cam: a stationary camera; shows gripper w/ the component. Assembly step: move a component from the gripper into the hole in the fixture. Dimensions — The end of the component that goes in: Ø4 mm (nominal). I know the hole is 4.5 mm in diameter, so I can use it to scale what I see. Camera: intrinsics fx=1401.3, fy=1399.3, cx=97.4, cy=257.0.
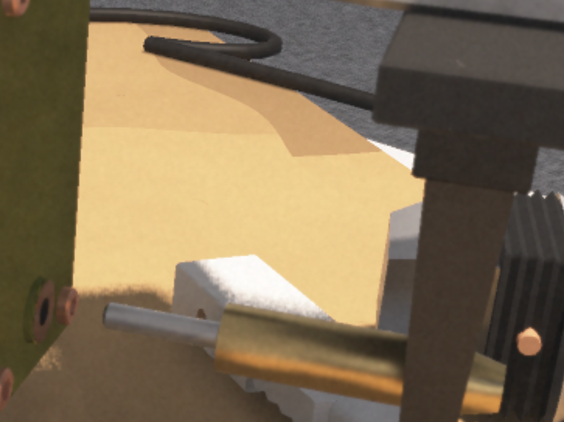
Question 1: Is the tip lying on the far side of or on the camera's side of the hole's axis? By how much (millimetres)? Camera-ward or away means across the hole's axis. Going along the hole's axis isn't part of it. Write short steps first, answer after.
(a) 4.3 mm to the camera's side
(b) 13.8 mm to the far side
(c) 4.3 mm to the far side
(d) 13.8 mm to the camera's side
Tip at (104, 314), hole at (43, 311)
Gap along the axis ≈ 10.6 mm
Pushed straight in, it lands at (37, 302)
Its miss has a component of 7.8 px towards the camera
Scale that way ≈ 1.83 px/mm
Offset = 7.8 / 1.83 = 4.3 mm
Answer: a
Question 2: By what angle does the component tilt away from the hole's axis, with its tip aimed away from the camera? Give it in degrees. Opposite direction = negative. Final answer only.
0
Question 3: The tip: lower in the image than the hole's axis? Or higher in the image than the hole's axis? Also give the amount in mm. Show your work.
Tip at (104, 314), hole at (43, 311)
Gap along the axis ≈ 10.6 mm
Pushed straight in, it lands at (37, 302)
Its miss has a component of 8.2 px up in the image
Scale that way ≈ 6.57 px/mm
Offset = 8.2 / 6.57 = 1.2 mm
Answer: Higher, 1.2 mm
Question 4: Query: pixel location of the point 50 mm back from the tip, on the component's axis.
(446, 378)
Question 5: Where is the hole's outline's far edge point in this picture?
(47, 312)
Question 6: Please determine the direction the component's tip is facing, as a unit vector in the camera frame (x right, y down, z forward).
[-0.95, -0.17, 0.25]
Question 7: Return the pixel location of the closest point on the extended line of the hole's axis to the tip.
(109, 324)
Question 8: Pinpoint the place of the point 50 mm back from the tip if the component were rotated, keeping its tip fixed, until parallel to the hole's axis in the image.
(446, 378)
